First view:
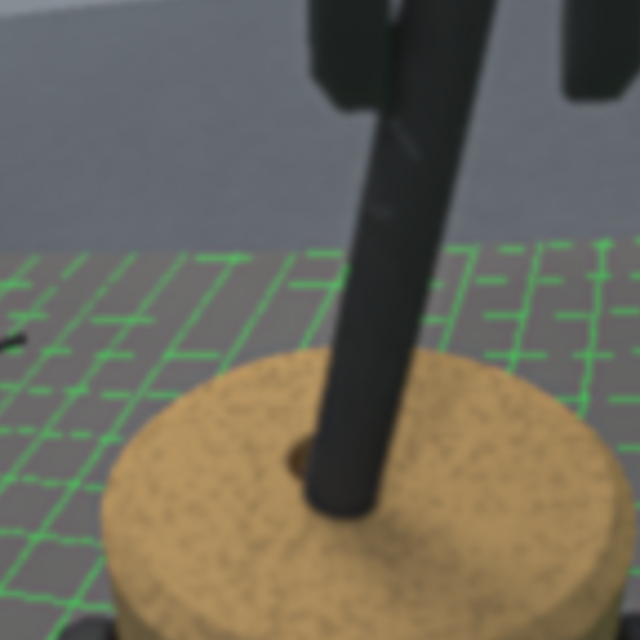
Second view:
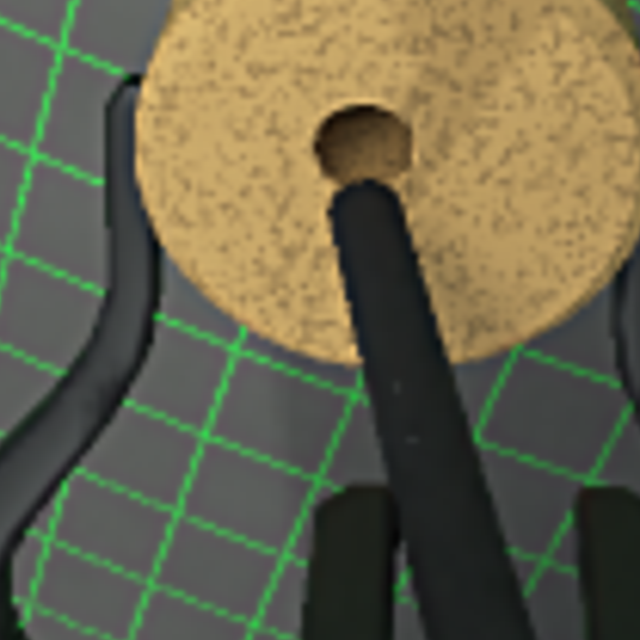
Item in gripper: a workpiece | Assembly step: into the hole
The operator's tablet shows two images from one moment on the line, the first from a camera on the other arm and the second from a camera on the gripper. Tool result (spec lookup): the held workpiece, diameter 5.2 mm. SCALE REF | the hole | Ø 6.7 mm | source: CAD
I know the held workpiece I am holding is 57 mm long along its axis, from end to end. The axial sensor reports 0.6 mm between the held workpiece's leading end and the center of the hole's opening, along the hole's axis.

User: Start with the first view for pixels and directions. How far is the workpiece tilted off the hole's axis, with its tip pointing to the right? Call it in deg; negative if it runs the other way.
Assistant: -10

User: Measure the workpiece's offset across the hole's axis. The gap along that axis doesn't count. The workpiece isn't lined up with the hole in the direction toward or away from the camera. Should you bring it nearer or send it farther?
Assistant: Farther

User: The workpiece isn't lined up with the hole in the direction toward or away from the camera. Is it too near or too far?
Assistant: Too near
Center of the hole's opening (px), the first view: [335, 459]
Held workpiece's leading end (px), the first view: [339, 495]
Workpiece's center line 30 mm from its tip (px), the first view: [433, 72]
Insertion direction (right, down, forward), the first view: [0.00, 0.94, 0.35]
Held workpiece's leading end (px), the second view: [364, 211]
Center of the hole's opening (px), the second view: [364, 150]
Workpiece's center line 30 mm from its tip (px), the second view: [443, 505]
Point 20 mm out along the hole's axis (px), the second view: [353, 327]
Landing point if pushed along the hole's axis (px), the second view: [364, 206]
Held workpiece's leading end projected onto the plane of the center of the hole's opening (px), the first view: [339, 502]
